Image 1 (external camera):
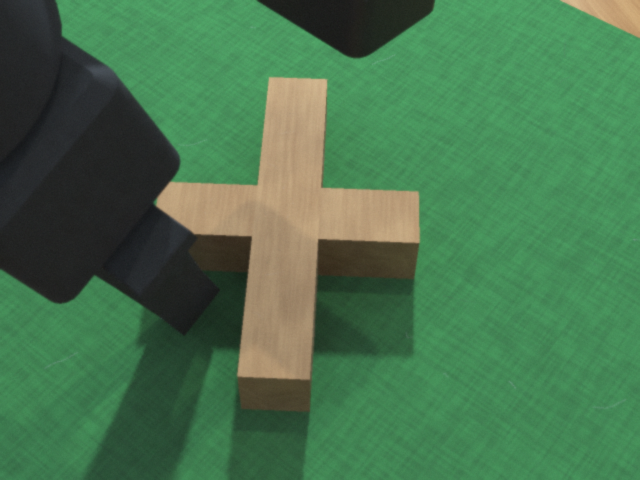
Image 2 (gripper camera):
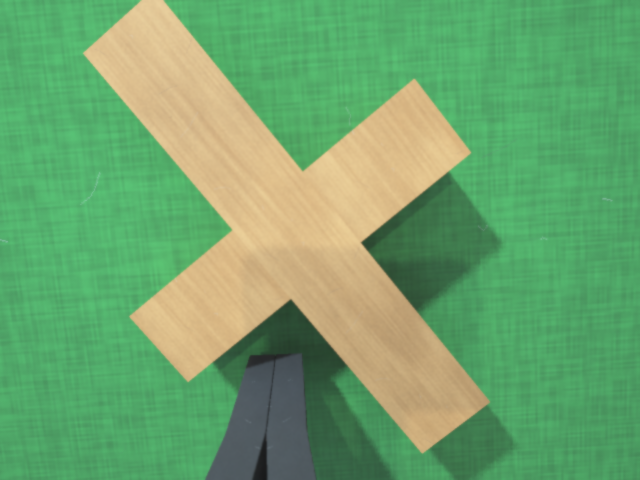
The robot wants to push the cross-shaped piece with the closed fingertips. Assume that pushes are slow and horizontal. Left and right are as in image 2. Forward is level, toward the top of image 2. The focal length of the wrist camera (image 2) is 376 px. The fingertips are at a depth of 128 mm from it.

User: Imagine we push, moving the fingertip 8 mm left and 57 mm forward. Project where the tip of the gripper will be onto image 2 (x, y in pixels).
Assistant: [251, 210]

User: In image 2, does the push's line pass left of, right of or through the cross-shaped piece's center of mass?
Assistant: Left of it

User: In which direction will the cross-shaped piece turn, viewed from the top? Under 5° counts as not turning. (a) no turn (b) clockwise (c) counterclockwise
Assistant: b
